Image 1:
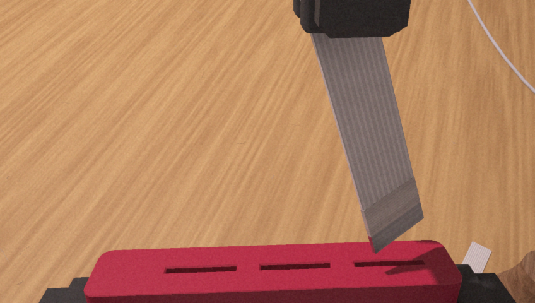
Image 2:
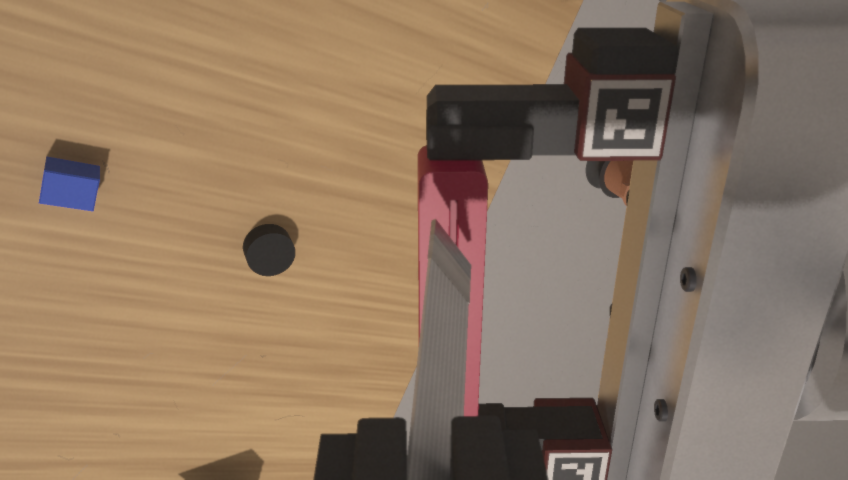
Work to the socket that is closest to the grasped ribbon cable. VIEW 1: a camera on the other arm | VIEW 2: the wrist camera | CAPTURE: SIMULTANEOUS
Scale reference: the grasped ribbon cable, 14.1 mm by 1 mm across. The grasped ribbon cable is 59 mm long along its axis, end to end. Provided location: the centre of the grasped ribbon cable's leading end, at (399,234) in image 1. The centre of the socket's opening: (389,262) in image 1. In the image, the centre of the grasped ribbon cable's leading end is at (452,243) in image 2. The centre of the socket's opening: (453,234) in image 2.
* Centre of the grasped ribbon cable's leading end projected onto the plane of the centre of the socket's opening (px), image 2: (450,228)
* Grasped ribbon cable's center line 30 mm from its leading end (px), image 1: (363,97)
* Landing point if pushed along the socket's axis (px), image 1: (395,259)
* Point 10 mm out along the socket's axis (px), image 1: (395,223)

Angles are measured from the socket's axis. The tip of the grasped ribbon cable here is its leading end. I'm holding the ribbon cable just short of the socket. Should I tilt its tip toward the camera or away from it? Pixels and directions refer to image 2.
Away from the camera.

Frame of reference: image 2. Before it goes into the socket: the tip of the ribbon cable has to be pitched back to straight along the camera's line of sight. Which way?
Away from the lens
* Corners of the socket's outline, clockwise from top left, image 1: (354,261), (422,258), (425,263), (355,266)

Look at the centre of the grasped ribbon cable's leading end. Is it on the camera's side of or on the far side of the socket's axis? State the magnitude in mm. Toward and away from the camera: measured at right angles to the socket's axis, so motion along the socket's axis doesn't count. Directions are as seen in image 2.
Camera's side, 1.5 mm

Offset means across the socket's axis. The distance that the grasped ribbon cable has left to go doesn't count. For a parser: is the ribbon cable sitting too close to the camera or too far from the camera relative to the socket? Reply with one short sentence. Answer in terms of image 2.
It is too close to the camera.

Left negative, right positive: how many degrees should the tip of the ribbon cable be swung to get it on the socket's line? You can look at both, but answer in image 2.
-8.1°

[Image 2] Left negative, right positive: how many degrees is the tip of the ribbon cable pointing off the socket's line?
8.1°
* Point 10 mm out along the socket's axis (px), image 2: (456,258)
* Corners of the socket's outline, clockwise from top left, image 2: (450,201), (458,201), (456,265), (449,265)

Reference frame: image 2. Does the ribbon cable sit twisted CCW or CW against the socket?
It sits twisted 30.3° CCW.

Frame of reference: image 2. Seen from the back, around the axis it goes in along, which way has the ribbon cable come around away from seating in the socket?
Counterclockwise

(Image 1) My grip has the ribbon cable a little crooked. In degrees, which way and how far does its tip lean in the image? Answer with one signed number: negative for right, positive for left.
-18.4°

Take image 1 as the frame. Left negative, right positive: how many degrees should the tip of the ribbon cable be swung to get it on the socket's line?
-18.4°
